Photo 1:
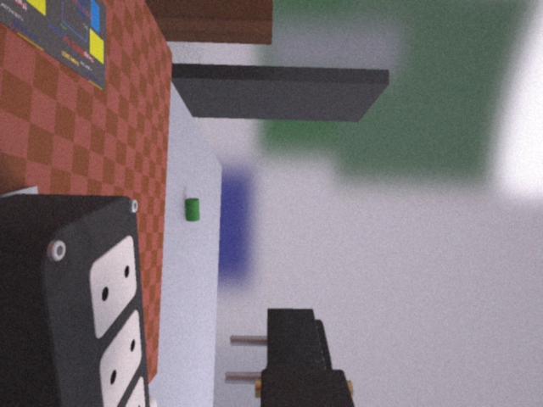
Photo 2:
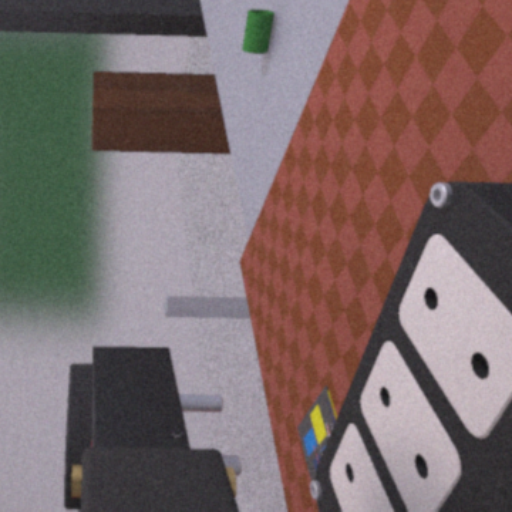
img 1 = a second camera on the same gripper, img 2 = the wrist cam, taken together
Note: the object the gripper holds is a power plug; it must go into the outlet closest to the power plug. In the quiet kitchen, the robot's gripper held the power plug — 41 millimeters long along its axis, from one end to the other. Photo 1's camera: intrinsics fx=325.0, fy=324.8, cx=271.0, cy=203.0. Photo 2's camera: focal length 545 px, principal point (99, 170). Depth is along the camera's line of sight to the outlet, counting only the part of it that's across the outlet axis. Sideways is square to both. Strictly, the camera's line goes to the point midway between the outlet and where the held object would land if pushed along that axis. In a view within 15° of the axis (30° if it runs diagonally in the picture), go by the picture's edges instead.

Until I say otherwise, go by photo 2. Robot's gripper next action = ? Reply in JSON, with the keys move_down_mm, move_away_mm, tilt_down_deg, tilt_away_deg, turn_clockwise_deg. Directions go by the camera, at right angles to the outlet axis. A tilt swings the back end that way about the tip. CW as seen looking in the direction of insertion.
{"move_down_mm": -1.2, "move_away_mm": -1.4, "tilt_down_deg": 0, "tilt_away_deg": 0, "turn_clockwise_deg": 9}
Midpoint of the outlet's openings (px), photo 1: (123, 360)
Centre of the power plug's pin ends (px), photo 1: (227, 358)
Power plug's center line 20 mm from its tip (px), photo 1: (275, 358)
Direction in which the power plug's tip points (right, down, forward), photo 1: [-1.00, -0.02, -0.02]
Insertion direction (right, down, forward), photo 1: [-1.00, -0.02, -0.02]
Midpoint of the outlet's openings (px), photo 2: (402, 429)
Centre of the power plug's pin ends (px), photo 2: (230, 432)
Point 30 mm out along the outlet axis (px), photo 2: (284, 428)
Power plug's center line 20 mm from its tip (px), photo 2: (151, 431)
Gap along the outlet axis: 43.5 mm
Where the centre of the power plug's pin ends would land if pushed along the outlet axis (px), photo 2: (400, 434)
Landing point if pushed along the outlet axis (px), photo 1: (123, 356)
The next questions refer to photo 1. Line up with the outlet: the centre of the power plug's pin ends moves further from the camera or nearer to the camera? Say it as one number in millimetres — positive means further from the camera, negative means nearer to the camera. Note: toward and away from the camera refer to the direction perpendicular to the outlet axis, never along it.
1.3
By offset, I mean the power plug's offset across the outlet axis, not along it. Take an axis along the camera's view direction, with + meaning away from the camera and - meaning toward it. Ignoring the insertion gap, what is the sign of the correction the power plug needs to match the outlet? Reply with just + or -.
+
